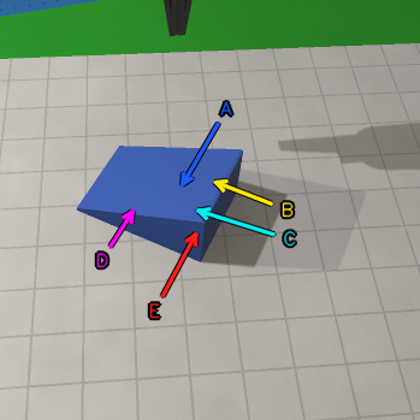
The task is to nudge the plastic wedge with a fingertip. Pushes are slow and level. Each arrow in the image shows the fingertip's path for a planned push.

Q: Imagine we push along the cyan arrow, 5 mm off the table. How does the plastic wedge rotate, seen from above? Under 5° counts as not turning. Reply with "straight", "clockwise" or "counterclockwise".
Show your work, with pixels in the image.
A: The push goes from [273, 234] to [198, 210].
In the image, it goes mostly left.
The center of mass is at [175, 195]. Projected to the push's height, it's at [175, 204].
The push's line passes through the center of mass.
Pushing left, through the center of mass, slides it with almost no turn.
Answer: straight
